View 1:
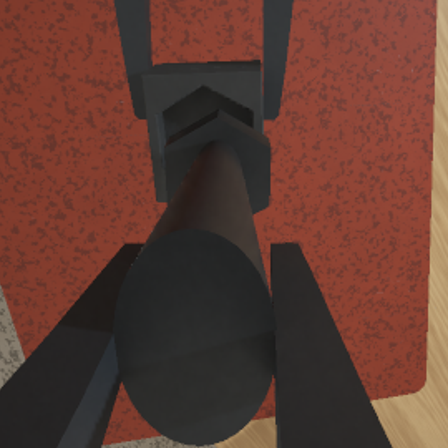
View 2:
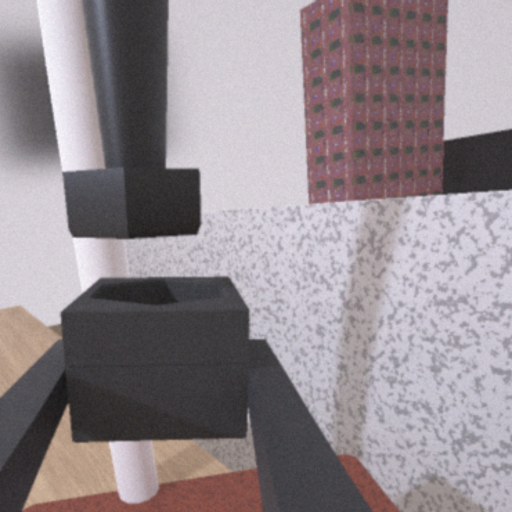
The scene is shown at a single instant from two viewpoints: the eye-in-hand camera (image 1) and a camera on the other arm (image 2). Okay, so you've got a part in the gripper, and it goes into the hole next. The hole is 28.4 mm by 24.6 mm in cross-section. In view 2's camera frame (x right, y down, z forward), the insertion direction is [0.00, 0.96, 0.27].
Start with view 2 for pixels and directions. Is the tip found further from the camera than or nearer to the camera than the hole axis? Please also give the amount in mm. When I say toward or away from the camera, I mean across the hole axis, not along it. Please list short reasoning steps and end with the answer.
View 2: tip at [140, 233], hole at [161, 289]
View 1: tip at [220, 163], hole at [206, 140]
Let g be the gap along the axis, d the offset away from view 2's camera, and s the offset to the right in view 2
s ≈ -3.7 mm
In view 2 it looks 11.2 mm out along the axis: 0.98 g + 0.18 d = 11.2
In view 1 it looks 4.5 mm out along the axis: 0.26 g + 0.87 d + 0.41 s = 4.5
Solving: g = 10.7 mm, d = 3.7 mm
So: further, 3.7 mm
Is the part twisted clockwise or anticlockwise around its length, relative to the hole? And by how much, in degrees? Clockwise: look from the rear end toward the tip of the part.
clockwise, 3°
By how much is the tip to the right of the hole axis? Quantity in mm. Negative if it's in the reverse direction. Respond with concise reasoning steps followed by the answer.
Tip at [140, 233], hole at [161, 289]
Gap along the axis ≈ 10.7 mm
Pushed straight in, it lands at [142, 287]
Its miss has a component of 18.5 px to the left
Scale that way ≈ 4.99 px/mm
Offset = 18.5 / 4.99 = 3.7 mm
So: -3.7
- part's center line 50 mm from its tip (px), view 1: [209, 247]
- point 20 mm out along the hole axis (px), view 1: [199, 162]
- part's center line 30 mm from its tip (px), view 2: [129, 64]
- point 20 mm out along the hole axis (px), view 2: [157, 184]
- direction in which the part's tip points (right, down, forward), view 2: [0.02, 0.96, 0.28]
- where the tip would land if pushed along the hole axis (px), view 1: [222, 151]
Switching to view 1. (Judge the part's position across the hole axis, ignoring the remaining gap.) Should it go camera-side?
Yes.
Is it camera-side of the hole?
No.
